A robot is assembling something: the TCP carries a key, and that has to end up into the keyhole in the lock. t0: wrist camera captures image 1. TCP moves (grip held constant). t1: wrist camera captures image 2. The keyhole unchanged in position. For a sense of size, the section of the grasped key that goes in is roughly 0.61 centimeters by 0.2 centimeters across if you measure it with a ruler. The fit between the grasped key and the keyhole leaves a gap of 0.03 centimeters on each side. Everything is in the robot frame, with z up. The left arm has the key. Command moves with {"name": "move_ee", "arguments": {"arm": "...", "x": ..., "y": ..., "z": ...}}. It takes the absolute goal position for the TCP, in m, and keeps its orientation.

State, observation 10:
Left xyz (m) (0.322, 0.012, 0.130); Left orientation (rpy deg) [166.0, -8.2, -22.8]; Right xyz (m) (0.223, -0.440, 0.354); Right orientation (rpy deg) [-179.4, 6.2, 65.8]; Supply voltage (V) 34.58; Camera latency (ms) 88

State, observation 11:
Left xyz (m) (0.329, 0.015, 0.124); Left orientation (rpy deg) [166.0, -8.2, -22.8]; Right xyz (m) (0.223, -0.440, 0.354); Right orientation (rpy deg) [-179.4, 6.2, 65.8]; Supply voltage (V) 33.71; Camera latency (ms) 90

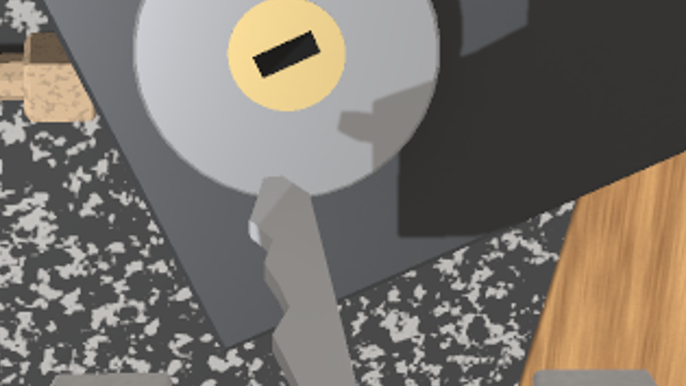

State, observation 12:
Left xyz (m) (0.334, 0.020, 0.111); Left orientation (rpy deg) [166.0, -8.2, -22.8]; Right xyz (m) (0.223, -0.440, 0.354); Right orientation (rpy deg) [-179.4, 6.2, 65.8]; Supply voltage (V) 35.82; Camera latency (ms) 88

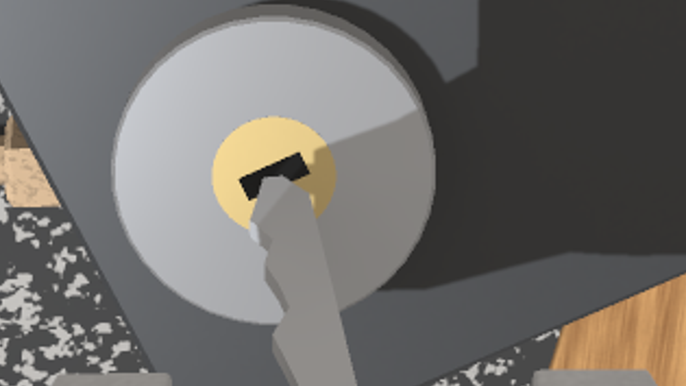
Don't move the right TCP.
{"name": "move_ee", "arguments": {"arm": "right", "x": 0.223, "y": -0.440, "z": 0.354}}
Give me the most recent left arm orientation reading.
[166.0, -8.2, -22.8]
